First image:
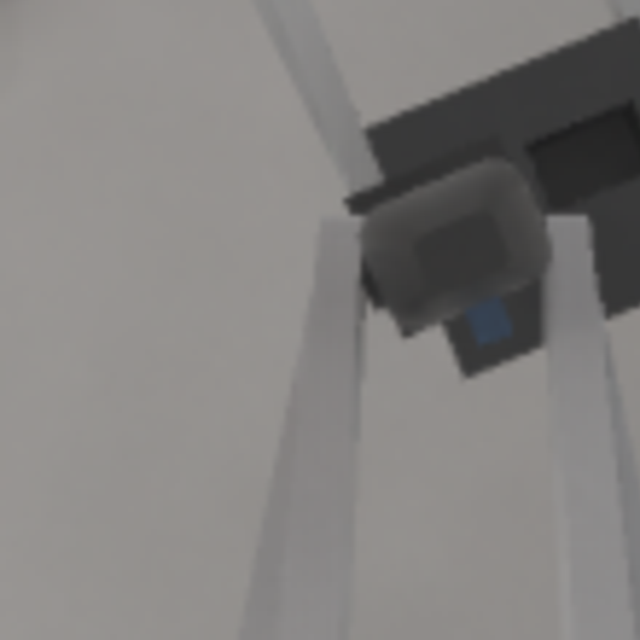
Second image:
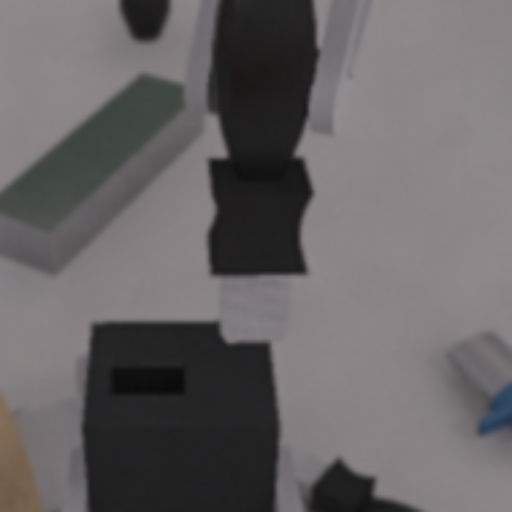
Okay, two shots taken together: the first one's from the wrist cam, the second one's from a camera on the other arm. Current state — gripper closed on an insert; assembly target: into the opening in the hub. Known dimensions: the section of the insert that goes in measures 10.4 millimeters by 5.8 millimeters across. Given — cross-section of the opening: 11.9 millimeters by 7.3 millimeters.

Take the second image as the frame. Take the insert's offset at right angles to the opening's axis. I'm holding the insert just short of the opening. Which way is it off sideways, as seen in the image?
Right.
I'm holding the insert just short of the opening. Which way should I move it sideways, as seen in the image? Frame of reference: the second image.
Left.
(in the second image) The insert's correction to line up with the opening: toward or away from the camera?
Toward
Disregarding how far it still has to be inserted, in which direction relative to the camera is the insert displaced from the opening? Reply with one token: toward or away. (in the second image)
away
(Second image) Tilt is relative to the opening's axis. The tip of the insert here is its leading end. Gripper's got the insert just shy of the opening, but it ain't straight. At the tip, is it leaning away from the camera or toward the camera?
Toward
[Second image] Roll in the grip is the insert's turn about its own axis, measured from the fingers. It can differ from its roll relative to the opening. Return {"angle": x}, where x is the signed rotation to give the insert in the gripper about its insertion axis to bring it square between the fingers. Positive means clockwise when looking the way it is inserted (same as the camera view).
{"angle": 23}
